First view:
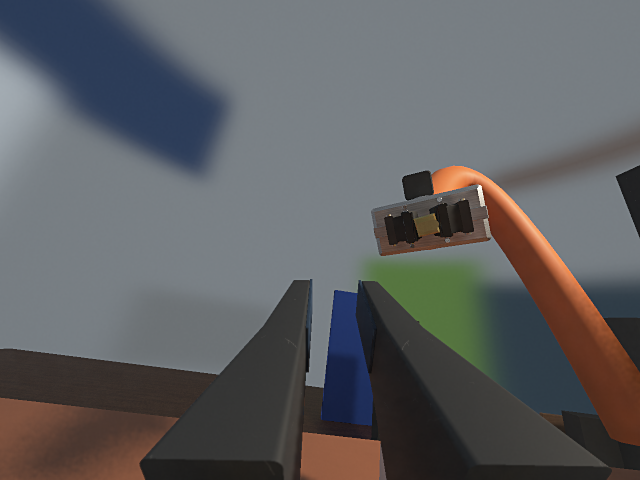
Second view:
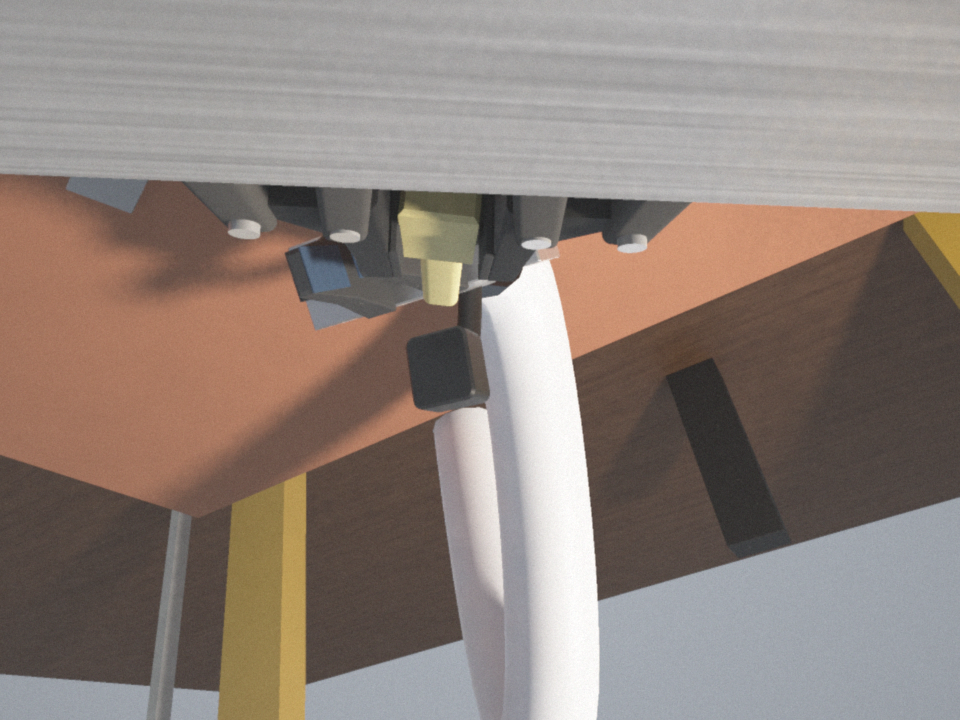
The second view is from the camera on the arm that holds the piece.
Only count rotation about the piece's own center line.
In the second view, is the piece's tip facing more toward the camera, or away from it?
Away
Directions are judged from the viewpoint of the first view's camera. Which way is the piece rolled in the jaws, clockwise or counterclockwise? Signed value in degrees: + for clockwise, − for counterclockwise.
-5
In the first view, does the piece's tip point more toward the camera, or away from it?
Toward
